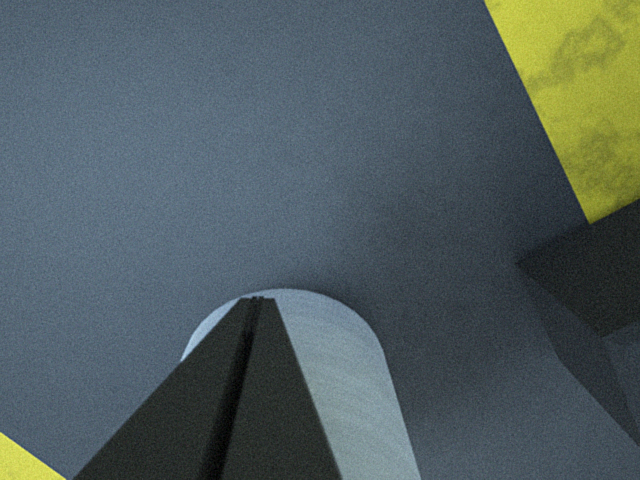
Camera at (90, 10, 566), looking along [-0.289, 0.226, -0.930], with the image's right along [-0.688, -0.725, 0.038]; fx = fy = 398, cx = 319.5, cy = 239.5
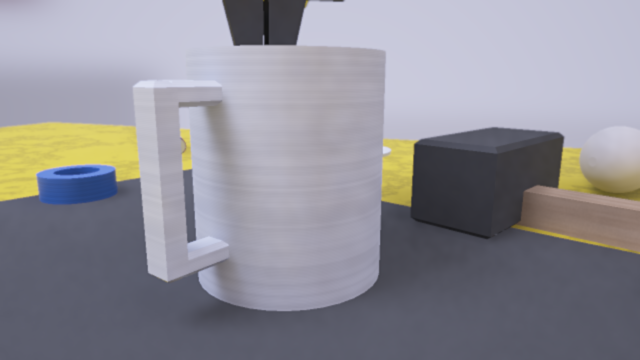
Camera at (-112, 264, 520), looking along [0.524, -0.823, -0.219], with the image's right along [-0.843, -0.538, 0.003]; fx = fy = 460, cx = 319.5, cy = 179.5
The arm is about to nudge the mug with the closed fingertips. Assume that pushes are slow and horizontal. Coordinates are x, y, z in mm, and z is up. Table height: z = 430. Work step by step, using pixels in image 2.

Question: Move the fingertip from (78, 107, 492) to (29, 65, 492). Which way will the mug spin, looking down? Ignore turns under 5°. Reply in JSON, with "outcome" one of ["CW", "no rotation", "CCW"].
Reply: Center of mass: (279, 183)
Path: (171, 132) to (299, 130)
Looking along the push, its line passes 39 mm left of the center of mass.
Pushing on the left turns it clockwise.
Answer: {"outcome": "CW"}
